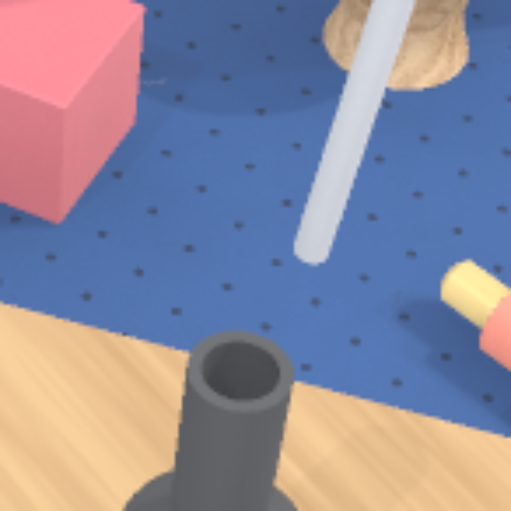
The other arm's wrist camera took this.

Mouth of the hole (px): [240, 370]
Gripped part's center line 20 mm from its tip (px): [348, 136]
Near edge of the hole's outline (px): [235, 400]
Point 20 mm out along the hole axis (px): [258, 258]
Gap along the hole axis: 2.9 mm
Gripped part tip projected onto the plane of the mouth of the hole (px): [307, 266]

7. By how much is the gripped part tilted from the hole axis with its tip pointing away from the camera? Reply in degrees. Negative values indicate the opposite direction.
-2

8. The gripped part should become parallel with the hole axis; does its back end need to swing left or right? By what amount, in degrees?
6° left

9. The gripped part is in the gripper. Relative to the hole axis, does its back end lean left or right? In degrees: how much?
6° right

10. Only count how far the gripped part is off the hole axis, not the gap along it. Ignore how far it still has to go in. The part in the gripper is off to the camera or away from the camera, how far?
Away from the camera, 20.3 mm.
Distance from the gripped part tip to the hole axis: 21.2 mm
